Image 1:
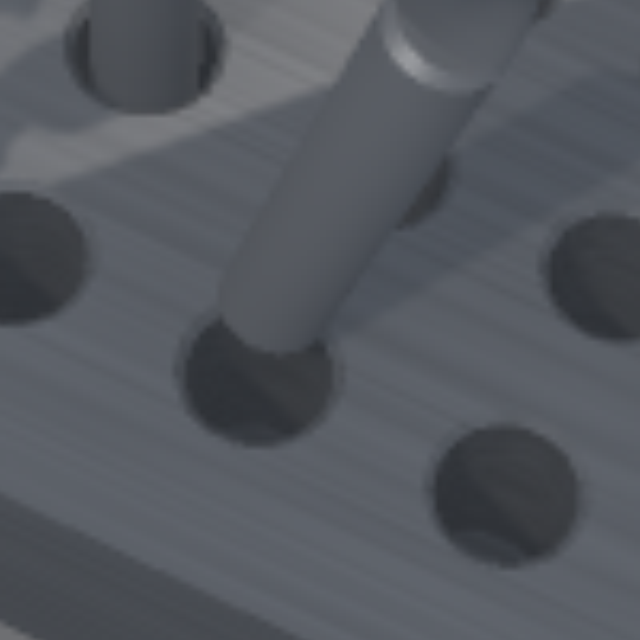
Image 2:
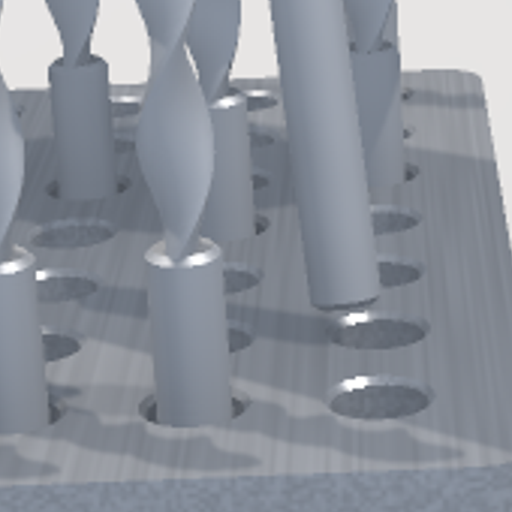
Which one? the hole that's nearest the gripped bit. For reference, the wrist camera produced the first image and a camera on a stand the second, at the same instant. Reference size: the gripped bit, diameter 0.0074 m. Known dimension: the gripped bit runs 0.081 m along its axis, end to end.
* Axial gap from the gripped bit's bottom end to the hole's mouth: 3 mm
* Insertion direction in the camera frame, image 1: [-0.18, 0.42, 0.89]
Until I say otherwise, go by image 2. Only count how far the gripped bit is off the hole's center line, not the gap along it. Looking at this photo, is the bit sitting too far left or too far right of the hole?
It's sitting too far left.
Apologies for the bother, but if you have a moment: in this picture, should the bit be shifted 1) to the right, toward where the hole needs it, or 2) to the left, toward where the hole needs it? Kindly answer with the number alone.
1
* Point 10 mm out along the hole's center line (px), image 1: x=266, y=302
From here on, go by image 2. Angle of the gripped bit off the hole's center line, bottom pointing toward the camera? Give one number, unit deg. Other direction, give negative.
11.6
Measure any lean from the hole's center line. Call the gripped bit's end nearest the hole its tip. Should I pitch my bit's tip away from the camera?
Yes.
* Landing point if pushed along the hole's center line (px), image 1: x=269, y=326
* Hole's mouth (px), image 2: x=378, y=330
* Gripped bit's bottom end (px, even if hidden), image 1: x=271, y=305
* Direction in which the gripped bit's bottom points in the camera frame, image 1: [-0.39, 0.39, 0.83]
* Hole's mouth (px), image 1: x=259, y=370
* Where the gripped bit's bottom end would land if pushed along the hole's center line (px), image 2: x=348, y=334
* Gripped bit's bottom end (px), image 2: x=346, y=305
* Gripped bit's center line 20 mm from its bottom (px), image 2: x=320, y=111
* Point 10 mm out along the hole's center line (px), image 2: x=373, y=238
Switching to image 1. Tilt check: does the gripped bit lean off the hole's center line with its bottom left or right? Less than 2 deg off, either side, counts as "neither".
Left
